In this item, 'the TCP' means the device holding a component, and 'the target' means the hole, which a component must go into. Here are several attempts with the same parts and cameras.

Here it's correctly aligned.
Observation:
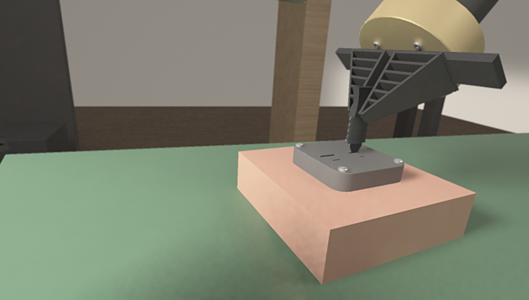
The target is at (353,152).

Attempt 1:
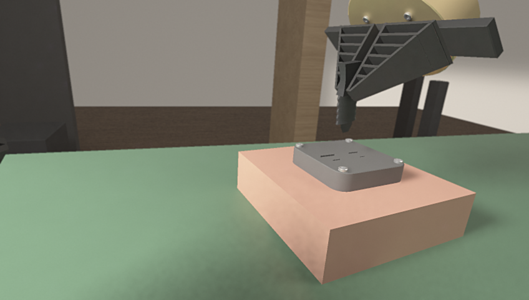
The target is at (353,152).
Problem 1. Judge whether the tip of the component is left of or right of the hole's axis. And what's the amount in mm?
Left, 8.1 mm
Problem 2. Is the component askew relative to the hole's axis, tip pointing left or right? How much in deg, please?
Right, 4°
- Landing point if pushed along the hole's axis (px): (341,154)
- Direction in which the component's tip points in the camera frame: [0.04, 0.91, 0.41]

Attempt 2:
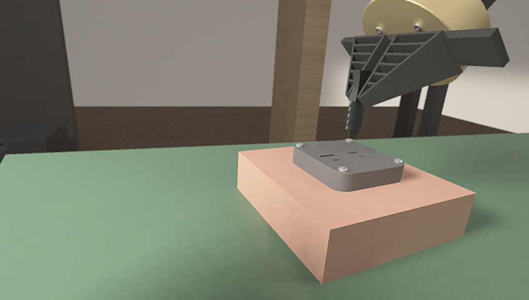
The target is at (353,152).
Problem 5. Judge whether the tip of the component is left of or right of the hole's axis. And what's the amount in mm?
Left, 2.7 mm
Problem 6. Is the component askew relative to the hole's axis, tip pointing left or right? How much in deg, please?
0°
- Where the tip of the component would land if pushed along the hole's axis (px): (350,153)
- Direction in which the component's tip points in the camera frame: [-0.07, 0.96, 0.28]

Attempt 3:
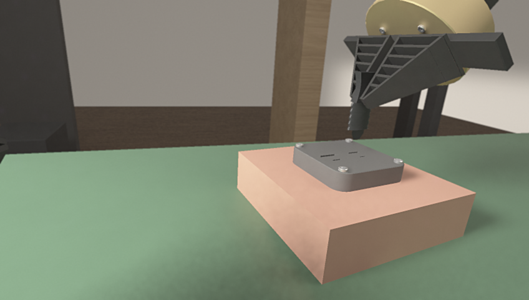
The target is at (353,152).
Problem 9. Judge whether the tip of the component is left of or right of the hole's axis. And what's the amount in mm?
Left, 0.1 mm
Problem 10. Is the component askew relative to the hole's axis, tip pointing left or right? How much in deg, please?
0°
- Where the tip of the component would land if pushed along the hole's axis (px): (353,152)
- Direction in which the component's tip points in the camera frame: [-0.06, 0.95, 0.31]

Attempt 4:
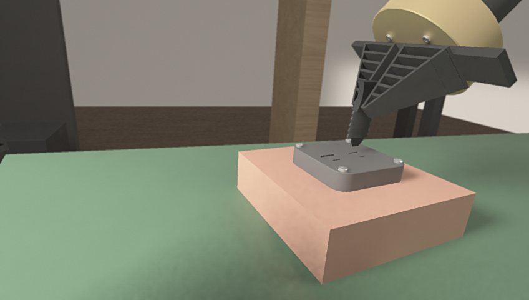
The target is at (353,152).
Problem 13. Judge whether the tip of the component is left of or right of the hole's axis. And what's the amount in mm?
Left, 0.1 mm
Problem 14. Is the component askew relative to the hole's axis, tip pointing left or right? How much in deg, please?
Left, 4°
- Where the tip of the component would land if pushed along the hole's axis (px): (353,152)
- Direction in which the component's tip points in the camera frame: [-0.10, 0.91, 0.39]

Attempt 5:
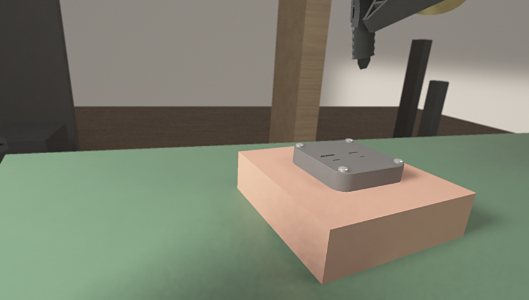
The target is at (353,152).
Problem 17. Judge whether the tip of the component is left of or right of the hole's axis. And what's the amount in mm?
Left, 2.7 mm
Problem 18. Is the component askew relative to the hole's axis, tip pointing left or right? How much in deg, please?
Right, 7°
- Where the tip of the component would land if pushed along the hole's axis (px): (349,153)
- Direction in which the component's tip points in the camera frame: [0.12, 0.90, 0.42]

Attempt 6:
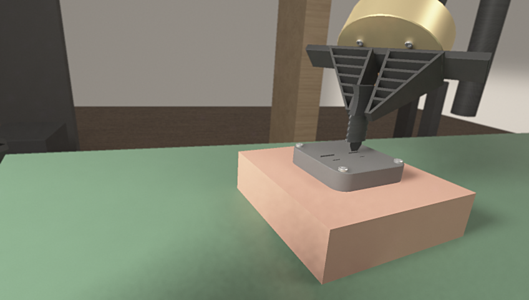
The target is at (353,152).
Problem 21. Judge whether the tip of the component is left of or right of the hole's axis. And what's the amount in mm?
Left, 0.1 mm
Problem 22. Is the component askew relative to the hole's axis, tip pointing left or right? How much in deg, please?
0°
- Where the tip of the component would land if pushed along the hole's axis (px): (353,152)
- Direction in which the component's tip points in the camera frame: [-0.06, 0.95, 0.31]

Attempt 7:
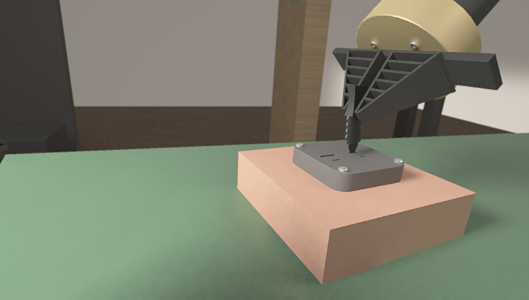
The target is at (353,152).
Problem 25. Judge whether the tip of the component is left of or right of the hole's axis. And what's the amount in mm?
Left, 1.4 mm
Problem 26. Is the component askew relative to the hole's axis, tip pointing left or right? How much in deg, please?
Right, 4°
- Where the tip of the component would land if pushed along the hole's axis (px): (351,154)
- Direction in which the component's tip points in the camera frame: [-0.01, 0.97, 0.24]
